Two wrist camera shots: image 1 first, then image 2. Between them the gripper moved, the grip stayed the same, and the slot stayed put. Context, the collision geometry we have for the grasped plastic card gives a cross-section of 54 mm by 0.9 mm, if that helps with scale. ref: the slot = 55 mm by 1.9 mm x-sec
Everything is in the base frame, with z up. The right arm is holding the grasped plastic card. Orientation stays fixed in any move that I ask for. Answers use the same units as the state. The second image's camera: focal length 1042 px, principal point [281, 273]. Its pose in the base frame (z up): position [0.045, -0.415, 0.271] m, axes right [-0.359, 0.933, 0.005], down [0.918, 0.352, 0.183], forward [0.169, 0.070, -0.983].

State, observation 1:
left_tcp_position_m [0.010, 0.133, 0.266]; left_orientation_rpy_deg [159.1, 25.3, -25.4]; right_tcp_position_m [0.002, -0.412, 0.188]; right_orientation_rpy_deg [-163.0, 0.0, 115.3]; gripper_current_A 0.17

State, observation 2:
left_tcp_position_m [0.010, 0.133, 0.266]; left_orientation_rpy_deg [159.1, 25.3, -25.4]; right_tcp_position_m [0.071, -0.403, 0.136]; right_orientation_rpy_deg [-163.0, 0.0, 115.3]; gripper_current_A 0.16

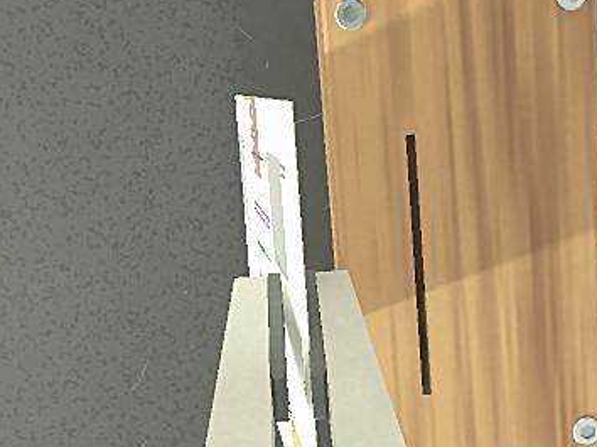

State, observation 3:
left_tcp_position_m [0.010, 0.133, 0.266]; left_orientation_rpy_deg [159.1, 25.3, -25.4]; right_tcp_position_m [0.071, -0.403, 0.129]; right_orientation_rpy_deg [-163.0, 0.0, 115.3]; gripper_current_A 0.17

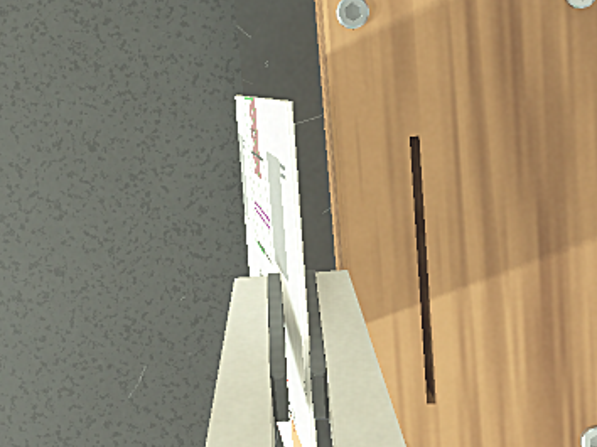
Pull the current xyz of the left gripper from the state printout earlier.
[0.010, 0.133, 0.266]
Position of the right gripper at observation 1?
[0.002, -0.412, 0.188]
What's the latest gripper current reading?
0.17 A
